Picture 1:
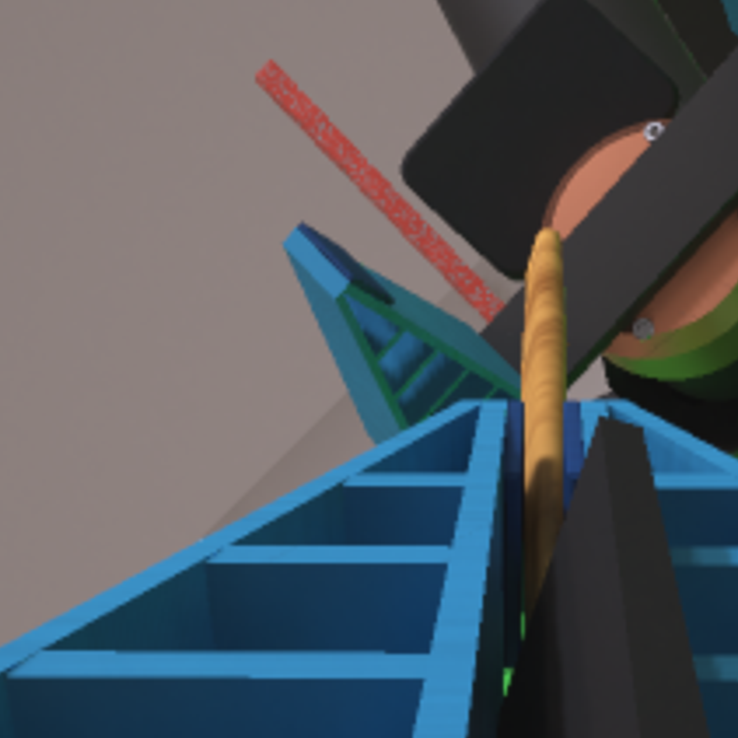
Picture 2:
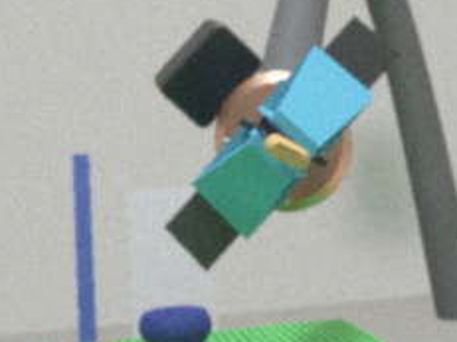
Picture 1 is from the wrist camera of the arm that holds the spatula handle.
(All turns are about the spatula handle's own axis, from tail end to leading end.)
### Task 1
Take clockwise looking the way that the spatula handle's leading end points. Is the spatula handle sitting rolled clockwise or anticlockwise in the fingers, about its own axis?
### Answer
Clockwise

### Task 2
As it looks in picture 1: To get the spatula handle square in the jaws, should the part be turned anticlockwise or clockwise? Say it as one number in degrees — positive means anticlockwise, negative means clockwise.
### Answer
17

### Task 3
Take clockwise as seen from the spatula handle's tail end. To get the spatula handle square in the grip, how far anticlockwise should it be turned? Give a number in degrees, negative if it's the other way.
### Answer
17
